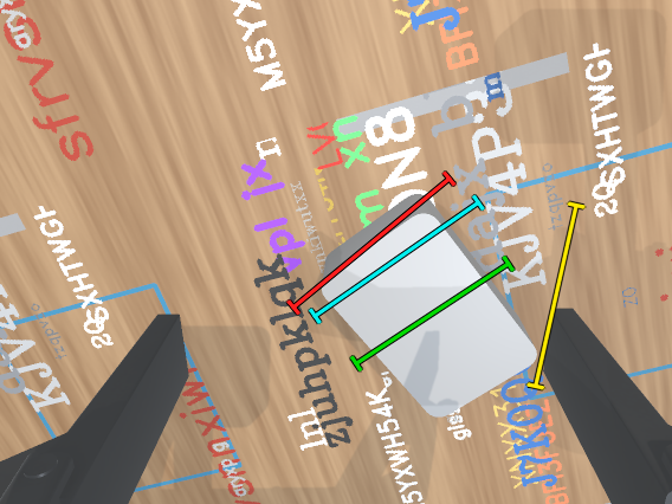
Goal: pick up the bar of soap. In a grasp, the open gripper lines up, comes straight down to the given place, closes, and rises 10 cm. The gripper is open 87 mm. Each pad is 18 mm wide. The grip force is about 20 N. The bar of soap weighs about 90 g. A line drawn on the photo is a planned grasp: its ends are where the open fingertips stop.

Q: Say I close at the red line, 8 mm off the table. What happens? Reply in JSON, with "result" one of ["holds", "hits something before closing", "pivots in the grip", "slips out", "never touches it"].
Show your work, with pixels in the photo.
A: Open fingertips: (293, 307) and (449, 178)
Way in: clear.
The fingers overlap it by 17 mm from their tips.
Width at the pads: 54 mm
Once gripped, the pads press on it head-on.
Weight: about 90 g
Center of mass: (428, 308), 38 mm horizontally from the middle of where it's gripped
The pads can hold that.
Answer: {"result": "holds"}
